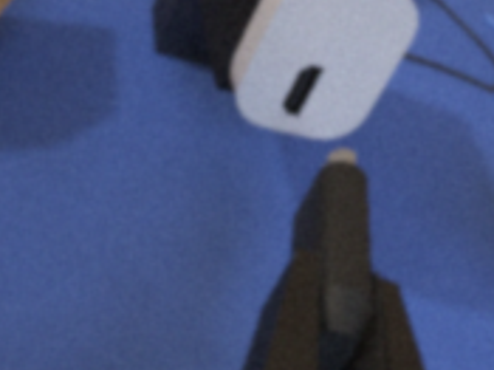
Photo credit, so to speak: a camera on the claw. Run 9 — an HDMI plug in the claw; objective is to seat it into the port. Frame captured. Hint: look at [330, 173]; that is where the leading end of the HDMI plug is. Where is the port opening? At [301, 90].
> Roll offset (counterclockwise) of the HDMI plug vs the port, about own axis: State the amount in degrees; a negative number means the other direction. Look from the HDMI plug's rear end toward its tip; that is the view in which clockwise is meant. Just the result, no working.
0.0
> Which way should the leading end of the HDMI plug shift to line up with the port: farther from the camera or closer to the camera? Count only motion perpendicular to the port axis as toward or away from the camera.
farther
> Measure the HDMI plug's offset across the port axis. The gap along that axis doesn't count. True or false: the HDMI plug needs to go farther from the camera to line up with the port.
True
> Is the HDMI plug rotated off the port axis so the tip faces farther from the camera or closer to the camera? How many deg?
11.5 deg farther
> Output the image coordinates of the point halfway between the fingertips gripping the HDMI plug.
[329, 289]
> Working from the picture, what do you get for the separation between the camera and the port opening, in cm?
18.9 cm
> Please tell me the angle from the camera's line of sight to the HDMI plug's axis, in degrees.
34.9
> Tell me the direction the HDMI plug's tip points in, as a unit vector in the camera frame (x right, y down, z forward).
[-0.04, -0.55, 0.83]
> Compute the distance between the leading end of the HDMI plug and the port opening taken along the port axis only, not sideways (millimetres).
33.3
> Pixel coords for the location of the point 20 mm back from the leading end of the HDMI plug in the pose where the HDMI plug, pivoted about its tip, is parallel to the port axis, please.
[354, 244]
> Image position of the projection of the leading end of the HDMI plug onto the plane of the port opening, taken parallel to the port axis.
[298, 79]
